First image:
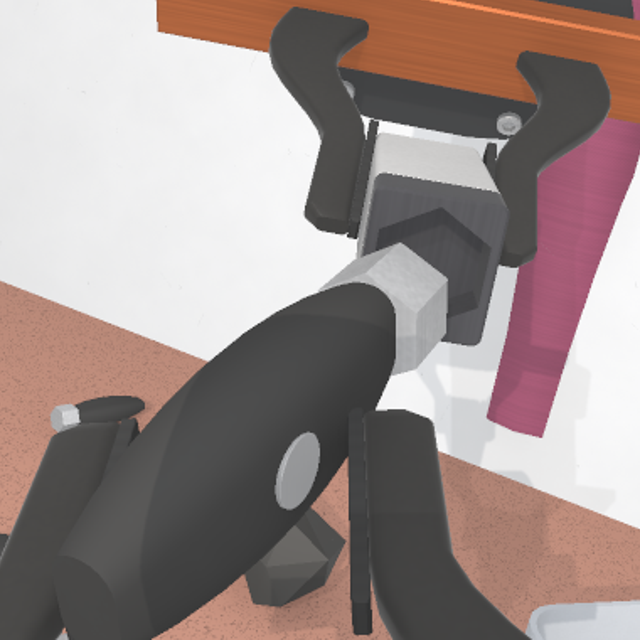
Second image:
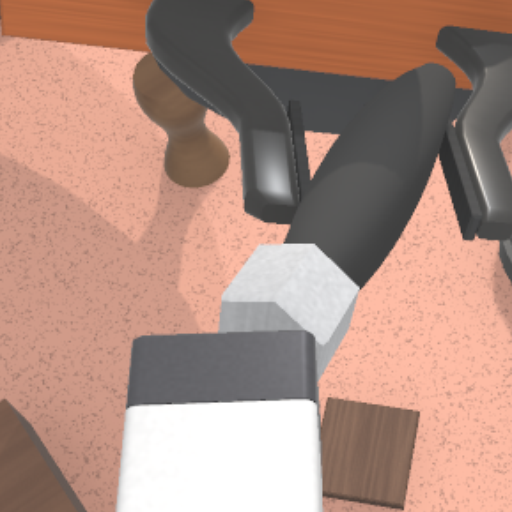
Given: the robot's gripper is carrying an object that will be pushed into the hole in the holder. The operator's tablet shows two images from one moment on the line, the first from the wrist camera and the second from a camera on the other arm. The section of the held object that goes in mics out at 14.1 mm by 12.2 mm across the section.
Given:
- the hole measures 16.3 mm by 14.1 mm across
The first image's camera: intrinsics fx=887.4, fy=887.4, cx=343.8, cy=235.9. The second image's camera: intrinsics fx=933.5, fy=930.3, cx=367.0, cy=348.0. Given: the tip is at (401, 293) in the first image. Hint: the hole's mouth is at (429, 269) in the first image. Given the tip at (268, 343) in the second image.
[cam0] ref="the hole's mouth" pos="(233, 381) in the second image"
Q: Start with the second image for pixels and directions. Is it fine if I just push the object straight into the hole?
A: No. Swing the object's tail end 26 degrees left and 9 degrees toward the camera, pivoting on its tip. Twist it 9 degrees clockwise, as seen from its tail end. Move the object 3.4 mm left and 1.5 mm toward the camera. Then guide it straight in.
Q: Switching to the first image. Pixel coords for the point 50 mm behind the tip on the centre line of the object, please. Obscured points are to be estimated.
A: (120, 575)
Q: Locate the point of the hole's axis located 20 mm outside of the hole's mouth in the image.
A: (439, 332)
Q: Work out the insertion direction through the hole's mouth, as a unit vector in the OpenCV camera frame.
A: [0.04, -0.29, 0.96]
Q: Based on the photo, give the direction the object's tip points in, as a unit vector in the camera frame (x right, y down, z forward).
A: [0.47, -0.37, 0.80]
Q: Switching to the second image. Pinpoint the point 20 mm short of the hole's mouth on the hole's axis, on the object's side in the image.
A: (238, 226)
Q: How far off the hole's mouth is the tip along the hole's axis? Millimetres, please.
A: 5.4 mm
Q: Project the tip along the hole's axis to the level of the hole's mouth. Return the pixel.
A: (267, 388)
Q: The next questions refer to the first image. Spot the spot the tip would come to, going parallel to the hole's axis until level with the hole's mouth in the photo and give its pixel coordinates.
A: (400, 278)
